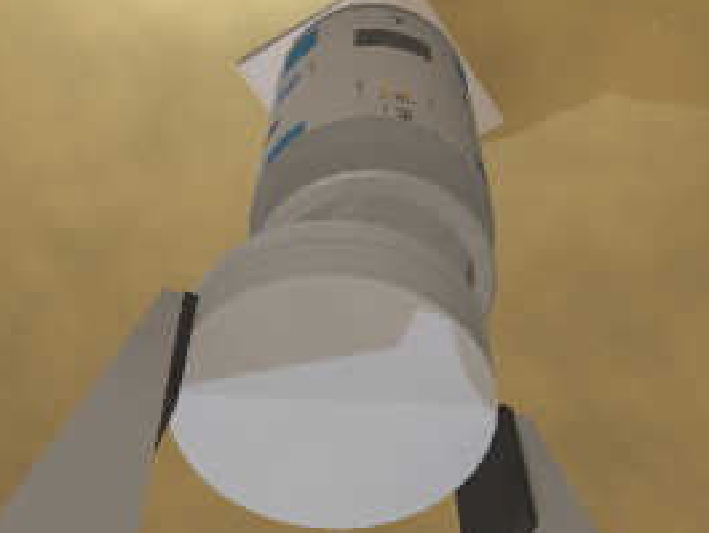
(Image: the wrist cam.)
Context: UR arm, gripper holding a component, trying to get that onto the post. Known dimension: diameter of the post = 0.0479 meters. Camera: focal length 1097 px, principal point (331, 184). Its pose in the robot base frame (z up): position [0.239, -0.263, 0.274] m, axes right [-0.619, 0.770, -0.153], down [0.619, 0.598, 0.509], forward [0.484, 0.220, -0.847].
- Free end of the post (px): (371, 285)
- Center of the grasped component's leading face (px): (334, 349)
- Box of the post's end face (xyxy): [251, 177, 491, 383]
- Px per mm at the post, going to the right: 5.2
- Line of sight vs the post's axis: 32 degrees
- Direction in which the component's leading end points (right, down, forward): [0.04, -0.50, 0.86]
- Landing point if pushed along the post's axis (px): (338, 277)

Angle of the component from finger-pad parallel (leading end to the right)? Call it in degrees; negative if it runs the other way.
1

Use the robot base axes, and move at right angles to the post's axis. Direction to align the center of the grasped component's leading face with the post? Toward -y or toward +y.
+y

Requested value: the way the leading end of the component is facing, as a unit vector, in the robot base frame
[0.09, -0.08, -0.99]

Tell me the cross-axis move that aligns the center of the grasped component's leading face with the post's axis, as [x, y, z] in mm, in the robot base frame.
[-2.6, 6.0, -0.6]

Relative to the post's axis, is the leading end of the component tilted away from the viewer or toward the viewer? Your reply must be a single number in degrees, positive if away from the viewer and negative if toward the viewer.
-4

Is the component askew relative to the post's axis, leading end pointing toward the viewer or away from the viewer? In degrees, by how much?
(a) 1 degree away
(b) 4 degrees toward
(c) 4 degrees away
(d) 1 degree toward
b

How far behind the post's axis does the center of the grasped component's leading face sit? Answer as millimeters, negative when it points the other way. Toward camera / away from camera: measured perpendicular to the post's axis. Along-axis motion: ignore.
-1.6

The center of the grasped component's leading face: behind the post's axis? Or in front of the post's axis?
In front

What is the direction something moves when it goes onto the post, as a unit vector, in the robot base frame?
[0.14, -0.04, -0.99]
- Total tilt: 4 degrees
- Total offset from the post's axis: 6.5 mm
